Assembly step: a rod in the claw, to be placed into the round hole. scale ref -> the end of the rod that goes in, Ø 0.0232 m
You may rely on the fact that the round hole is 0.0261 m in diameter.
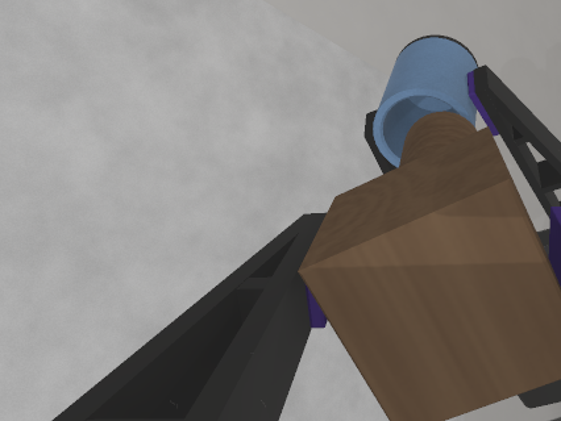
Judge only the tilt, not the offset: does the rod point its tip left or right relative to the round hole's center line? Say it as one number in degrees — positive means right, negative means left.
-2
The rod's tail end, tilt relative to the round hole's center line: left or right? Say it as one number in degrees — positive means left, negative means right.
-2
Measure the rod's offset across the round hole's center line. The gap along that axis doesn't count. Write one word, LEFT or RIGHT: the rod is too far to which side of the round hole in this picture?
RIGHT
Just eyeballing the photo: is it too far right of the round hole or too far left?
It's too far right.
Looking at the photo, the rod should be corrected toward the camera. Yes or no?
No
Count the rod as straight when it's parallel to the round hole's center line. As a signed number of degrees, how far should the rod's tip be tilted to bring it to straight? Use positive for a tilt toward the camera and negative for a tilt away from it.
+19°
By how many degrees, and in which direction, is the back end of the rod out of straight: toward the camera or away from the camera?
19°, toward the camera
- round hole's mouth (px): [423, 134]
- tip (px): [442, 149]
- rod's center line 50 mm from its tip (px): [445, 212]
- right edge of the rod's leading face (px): [480, 157]
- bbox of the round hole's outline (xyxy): [382, 97, 464, 168]
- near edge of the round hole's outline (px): [429, 98]
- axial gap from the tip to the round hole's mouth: 10.8 mm
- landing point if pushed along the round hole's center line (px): [445, 130]
